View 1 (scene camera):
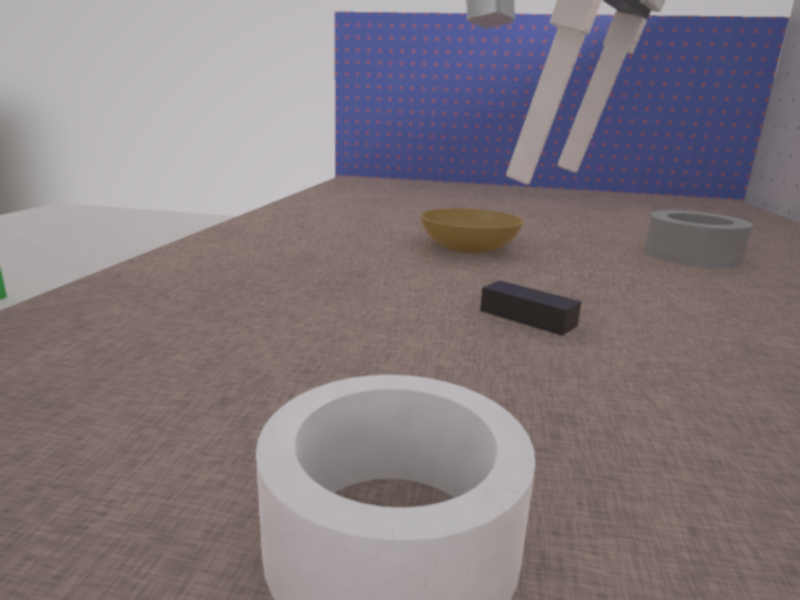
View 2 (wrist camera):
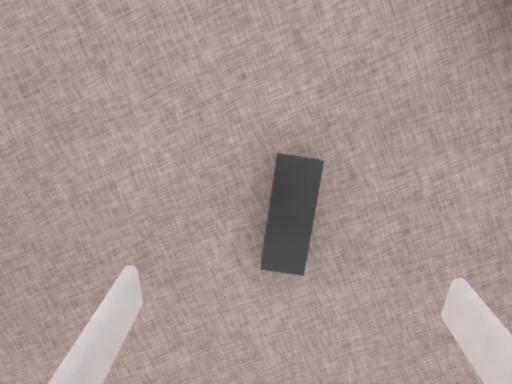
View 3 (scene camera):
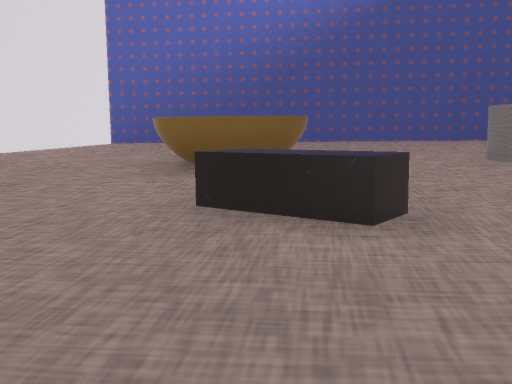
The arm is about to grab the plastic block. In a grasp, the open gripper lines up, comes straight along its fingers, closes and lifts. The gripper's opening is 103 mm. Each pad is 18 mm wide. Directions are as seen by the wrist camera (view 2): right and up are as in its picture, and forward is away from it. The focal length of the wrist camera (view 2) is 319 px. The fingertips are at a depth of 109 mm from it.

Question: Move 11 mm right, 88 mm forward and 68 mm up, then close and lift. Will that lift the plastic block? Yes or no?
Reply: No

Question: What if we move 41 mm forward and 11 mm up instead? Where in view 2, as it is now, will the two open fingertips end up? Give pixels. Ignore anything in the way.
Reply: (172, 236) and (392, 244)

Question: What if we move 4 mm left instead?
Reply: (129, 284) and (431, 296)

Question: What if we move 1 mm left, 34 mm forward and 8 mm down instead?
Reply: (167, 280) and (397, 290)
